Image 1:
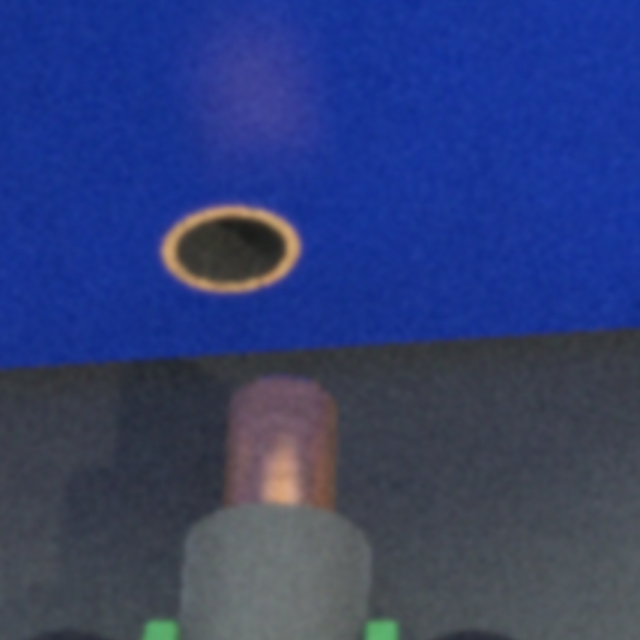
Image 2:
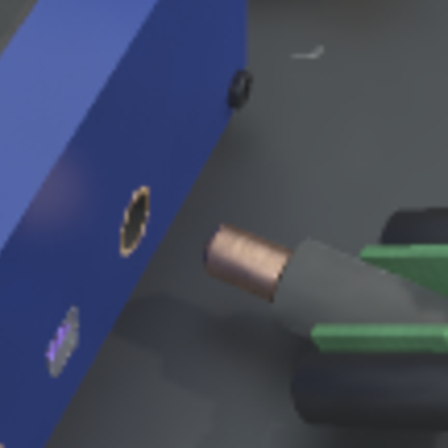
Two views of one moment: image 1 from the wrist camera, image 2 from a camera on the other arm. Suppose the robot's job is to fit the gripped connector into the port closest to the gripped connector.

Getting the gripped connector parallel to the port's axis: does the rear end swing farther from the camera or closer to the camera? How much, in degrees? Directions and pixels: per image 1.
closer, 0.2 degrees

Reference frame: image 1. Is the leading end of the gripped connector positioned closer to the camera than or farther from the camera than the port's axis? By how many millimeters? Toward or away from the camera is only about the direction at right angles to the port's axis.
farther, 4.6 mm

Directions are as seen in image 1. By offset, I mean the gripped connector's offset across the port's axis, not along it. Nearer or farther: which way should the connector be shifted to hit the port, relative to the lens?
Nearer

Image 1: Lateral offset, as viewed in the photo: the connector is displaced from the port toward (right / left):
Right

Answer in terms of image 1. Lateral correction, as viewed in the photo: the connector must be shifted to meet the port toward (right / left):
Left

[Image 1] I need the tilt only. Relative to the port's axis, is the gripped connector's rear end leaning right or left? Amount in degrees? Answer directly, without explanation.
left, 5.3 degrees

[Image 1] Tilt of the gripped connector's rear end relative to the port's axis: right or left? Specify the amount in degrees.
left, 5.3 degrees
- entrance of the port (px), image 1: (231, 250)
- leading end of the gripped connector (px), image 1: (283, 395)
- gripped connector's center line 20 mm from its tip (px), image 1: (274, 620)
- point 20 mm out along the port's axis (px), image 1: (244, 462)
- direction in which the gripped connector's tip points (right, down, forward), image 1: [0.00, -0.84, 0.54]
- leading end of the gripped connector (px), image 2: (211, 246)
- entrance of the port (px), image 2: (135, 221)
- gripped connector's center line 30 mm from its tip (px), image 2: (387, 322)
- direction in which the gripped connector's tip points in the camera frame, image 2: [-0.88, -0.41, 0.24]
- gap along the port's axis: 11.1 mm
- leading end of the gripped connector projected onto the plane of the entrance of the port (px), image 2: (145, 224)
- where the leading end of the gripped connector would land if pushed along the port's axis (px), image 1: (275, 282)
